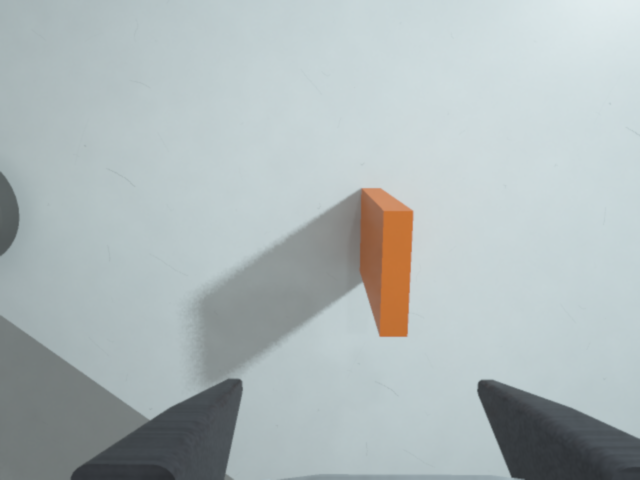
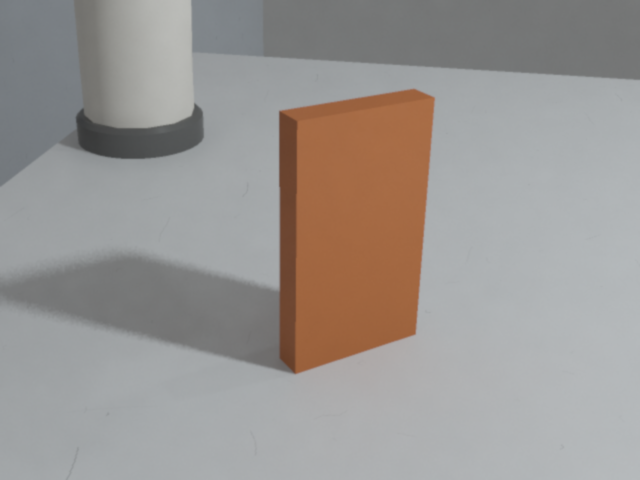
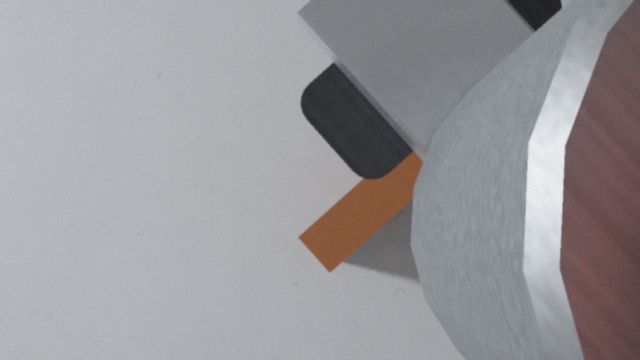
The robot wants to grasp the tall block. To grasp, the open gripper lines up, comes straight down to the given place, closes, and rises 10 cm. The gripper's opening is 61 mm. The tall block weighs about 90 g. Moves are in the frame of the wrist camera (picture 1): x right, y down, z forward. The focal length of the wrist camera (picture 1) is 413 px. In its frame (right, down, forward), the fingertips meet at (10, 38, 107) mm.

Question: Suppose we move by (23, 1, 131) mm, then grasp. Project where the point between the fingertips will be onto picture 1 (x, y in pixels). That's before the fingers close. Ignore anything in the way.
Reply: (378, 308)

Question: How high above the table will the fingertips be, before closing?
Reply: 80 mm

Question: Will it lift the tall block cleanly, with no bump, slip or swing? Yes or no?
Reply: Yes
